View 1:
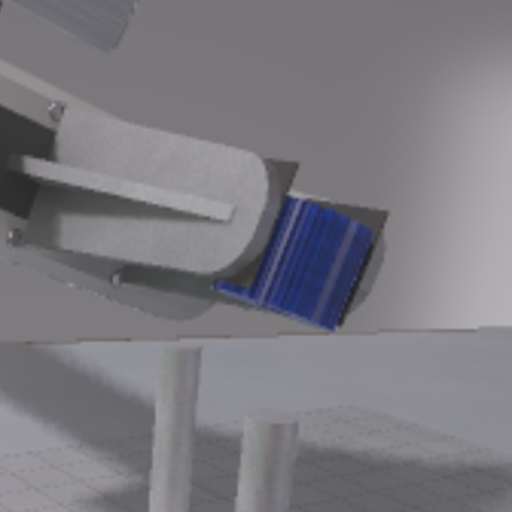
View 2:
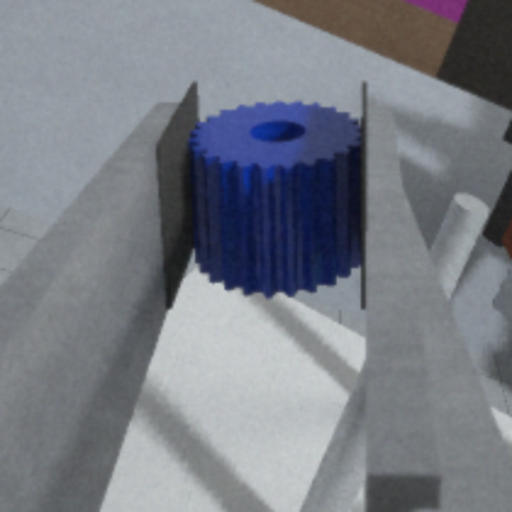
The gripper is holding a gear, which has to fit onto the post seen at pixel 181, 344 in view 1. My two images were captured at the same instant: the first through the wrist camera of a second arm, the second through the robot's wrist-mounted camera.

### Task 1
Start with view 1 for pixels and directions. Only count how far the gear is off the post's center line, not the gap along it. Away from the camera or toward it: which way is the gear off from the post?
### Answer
away
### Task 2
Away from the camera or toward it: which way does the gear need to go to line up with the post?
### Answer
toward
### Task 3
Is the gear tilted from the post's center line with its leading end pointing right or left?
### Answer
left
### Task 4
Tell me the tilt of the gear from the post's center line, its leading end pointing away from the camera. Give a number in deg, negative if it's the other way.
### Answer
-12.1
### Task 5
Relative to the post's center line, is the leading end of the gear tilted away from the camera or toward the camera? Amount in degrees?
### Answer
toward, 12.1°
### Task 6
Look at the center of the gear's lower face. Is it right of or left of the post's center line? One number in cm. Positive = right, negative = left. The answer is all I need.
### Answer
+1.72
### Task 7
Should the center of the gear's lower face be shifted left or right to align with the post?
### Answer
left
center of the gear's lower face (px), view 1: (272, 309)
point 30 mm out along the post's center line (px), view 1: (193, 178)
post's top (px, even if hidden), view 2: (413, 310)
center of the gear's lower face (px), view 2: (281, 250)
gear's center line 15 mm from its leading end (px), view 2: (278, 161)
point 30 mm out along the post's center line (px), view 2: (483, 151)
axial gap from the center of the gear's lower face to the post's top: 0.47 cm
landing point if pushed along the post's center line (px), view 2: (271, 275)
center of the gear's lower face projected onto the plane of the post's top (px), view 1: (269, 332)
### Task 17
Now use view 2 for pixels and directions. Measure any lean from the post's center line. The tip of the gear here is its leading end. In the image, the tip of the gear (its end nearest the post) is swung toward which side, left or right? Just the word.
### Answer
right
